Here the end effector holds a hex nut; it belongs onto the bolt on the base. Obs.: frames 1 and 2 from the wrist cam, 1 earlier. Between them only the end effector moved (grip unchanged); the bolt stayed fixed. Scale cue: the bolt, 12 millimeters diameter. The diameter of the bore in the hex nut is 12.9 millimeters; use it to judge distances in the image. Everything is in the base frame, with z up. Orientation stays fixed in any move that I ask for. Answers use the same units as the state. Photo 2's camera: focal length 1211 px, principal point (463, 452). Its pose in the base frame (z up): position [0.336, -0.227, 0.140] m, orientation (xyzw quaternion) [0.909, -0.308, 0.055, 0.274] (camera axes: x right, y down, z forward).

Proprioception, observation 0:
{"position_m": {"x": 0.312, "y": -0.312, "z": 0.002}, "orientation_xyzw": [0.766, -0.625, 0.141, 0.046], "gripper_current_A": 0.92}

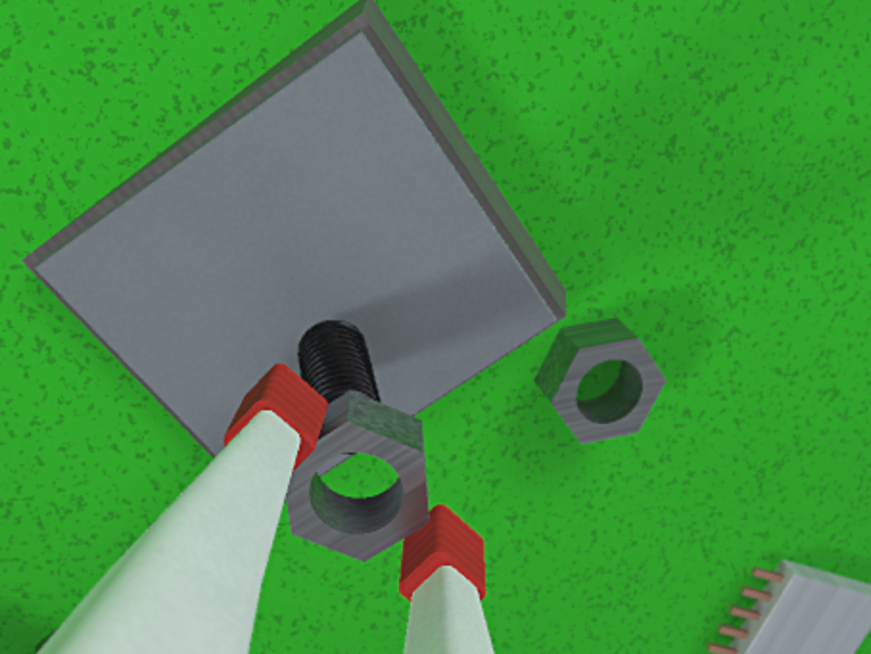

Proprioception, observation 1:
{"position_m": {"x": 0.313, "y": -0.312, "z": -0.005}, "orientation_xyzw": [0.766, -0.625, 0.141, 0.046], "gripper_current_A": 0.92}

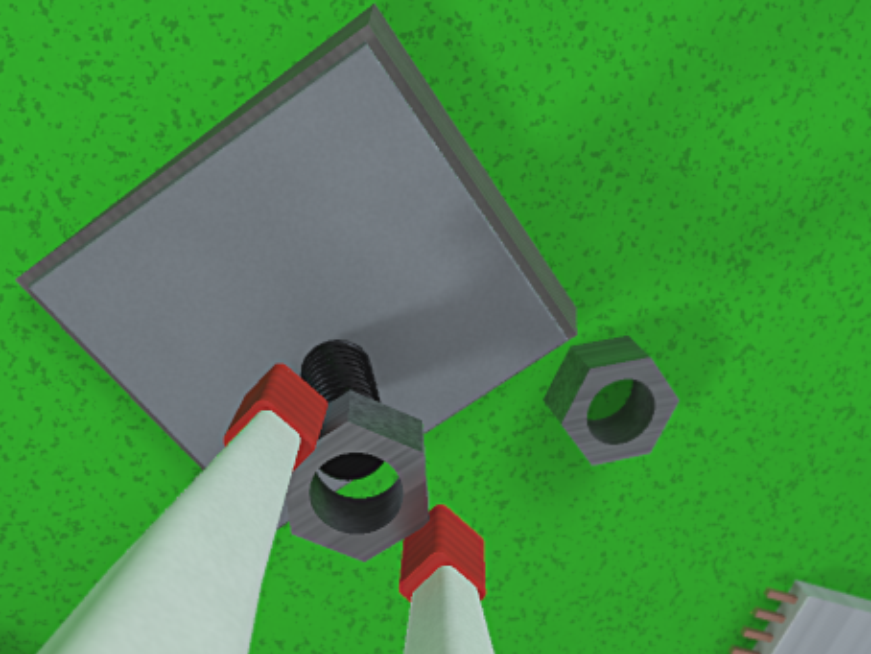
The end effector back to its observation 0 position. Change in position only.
{"x": -0.001, "y": 0.000, "z": 0.007}
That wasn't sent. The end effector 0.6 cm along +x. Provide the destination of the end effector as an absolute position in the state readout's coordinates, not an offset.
{"x": 0.319, "y": -0.312, "z": -0.005}
